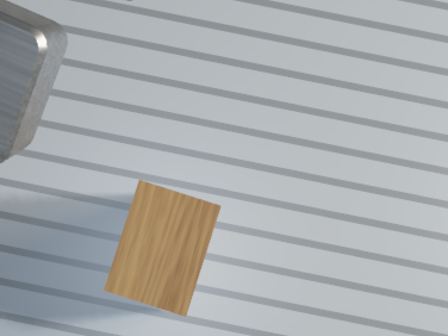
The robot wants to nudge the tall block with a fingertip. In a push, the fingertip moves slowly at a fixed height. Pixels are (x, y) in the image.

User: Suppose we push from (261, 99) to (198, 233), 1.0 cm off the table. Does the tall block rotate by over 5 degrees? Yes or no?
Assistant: Yes
